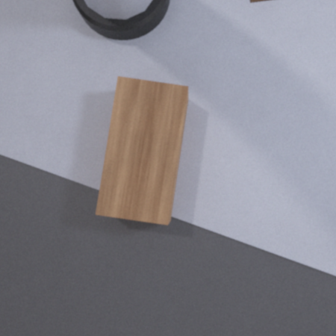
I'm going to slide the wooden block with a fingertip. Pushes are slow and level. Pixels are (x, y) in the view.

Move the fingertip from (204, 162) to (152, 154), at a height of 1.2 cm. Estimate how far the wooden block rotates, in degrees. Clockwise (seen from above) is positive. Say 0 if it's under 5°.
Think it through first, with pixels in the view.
In the view, it goes mostly left.
The center of mass is at (145, 152).
The push's line passes through the center of mass.
Pushing left, through the center of mass, slides it with almost no turn.
Answer: 0
